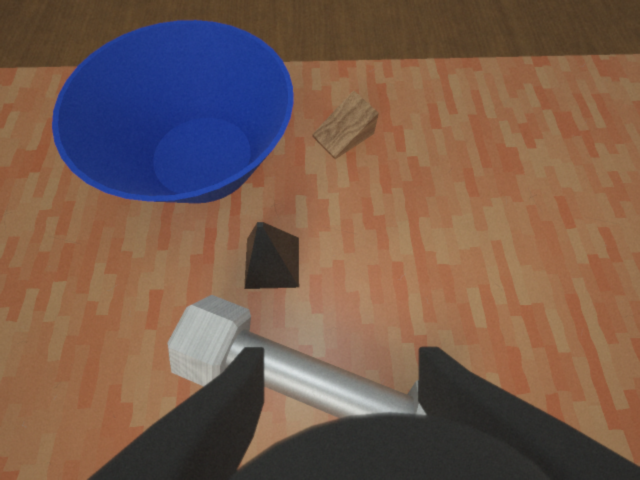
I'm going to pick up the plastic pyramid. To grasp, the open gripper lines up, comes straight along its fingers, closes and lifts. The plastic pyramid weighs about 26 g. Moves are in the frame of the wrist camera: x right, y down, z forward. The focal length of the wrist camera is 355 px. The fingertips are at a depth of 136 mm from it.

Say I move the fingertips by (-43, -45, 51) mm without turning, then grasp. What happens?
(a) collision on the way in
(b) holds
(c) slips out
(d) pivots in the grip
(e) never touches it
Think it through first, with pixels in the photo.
Open fingertips: (197, 253) and (309, 254)
Their height above the table: 57 mm
Way in: clear.
Between the pads: nothing. They close 7 mm short of it.
Answer: e

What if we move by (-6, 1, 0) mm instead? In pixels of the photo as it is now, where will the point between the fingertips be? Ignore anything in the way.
(325, 377)

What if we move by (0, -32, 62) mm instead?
(334, 276)
